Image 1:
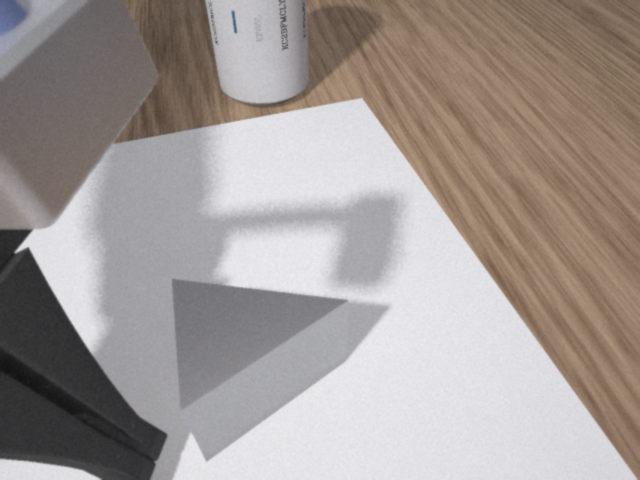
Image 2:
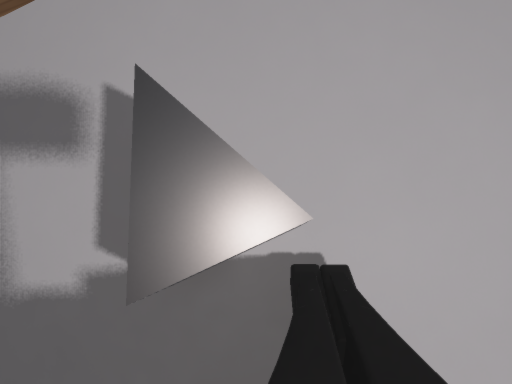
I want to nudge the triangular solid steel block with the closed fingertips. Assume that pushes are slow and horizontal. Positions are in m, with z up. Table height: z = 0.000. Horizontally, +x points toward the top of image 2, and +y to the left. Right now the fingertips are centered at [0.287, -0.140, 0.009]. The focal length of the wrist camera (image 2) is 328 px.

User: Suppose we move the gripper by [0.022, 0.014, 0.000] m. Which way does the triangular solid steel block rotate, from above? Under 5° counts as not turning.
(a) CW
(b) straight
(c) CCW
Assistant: c
